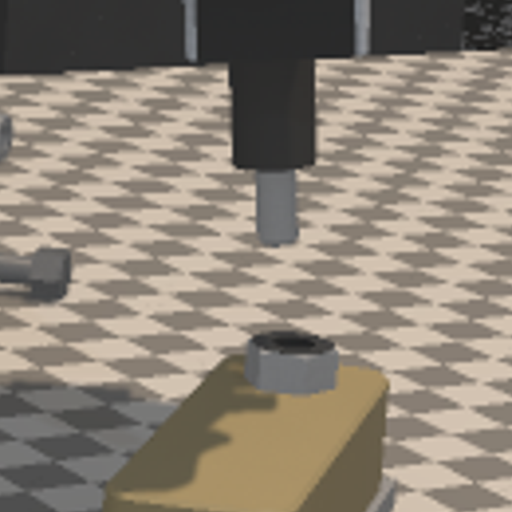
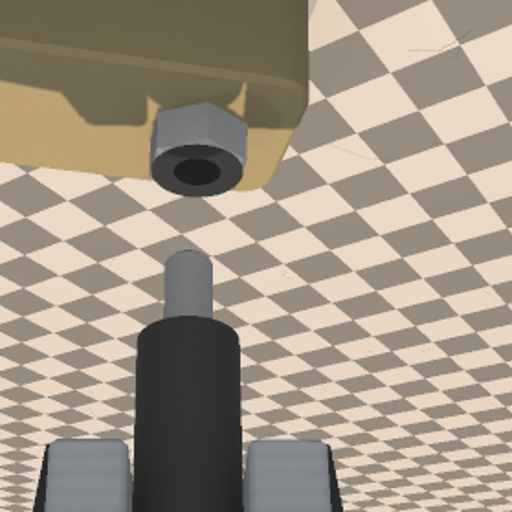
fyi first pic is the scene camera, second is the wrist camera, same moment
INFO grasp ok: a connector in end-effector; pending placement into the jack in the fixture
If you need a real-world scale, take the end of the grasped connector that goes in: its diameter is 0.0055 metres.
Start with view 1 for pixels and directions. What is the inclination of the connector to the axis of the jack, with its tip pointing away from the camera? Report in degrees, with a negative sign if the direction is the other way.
-1

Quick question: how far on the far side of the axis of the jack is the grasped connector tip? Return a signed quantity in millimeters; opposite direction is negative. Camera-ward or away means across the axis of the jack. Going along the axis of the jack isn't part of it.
-0.7

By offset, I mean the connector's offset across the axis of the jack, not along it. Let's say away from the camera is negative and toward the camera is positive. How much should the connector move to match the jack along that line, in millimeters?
-0.7 mm

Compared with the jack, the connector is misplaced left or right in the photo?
Left

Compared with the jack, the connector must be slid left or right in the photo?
Right
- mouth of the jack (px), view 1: (293, 343)
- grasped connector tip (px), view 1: (278, 244)
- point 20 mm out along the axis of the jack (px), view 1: (305, 197)
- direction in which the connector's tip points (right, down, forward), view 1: [0.02, 0.99, 0.15]
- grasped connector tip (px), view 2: (188, 259)
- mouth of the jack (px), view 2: (197, 171)
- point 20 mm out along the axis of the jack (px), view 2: (193, 322)
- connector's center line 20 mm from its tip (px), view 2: (188, 416)
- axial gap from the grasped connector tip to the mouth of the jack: 13.6 mm
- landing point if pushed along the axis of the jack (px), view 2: (191, 157)
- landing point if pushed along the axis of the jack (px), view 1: (270, 342)

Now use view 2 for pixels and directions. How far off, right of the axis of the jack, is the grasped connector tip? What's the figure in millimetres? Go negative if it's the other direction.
-0.8

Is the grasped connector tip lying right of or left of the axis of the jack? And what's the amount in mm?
0.8 mm left
